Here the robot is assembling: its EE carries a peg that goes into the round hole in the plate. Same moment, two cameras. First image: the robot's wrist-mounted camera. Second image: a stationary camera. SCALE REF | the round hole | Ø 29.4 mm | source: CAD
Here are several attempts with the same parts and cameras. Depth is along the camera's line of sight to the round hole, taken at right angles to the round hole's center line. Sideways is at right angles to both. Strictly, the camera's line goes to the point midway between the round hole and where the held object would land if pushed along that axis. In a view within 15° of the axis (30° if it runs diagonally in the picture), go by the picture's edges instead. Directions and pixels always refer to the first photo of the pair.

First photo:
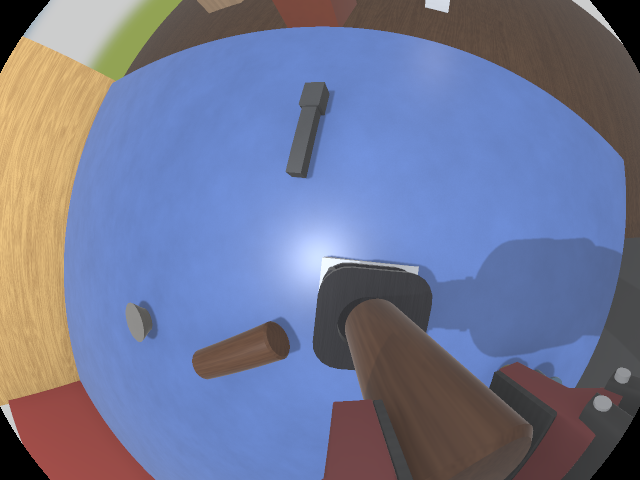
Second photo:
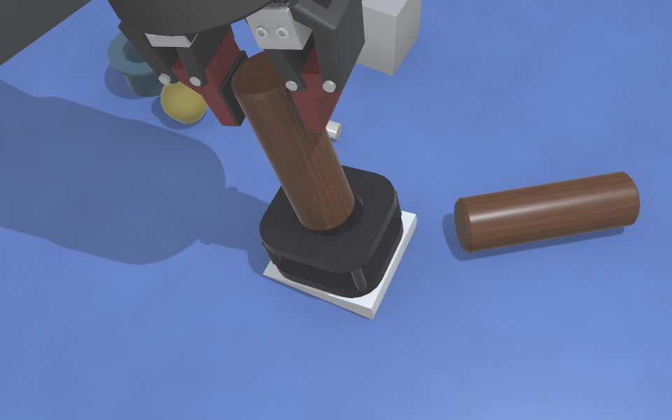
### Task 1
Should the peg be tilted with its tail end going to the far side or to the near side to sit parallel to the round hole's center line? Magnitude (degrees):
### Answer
Near side, 2°
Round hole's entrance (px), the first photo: (366, 324)
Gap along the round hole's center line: 2.2 mm

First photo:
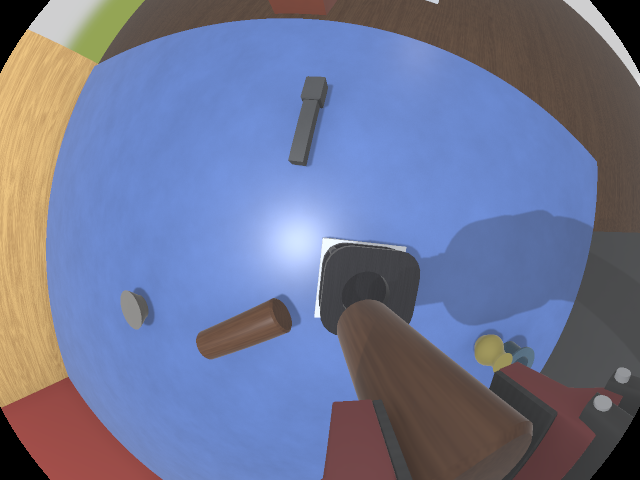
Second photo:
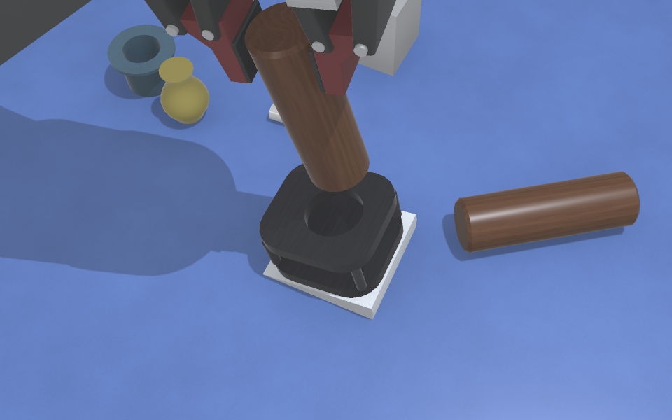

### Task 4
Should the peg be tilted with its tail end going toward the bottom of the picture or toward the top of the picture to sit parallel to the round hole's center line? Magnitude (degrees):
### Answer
Down, 4°
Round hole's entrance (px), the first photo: (366, 295)
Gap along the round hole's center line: 25.2 mm

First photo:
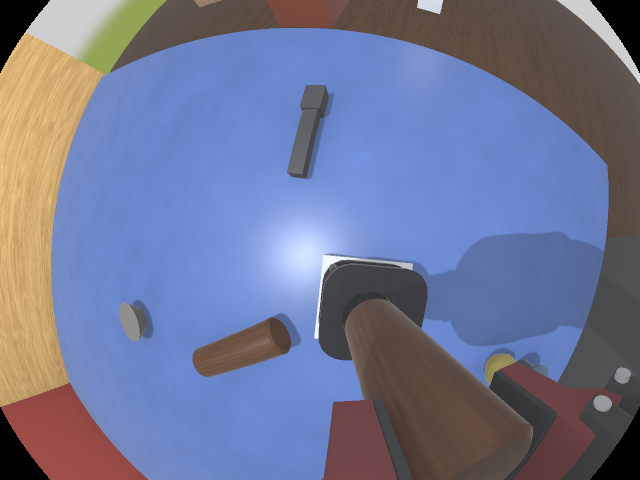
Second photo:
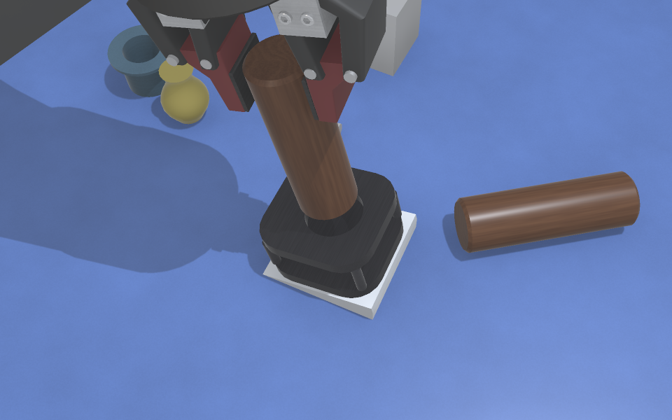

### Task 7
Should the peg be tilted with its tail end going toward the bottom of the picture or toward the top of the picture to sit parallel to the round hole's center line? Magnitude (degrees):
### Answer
0°
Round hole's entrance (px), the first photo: (368, 317)
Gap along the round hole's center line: 11.7 mm
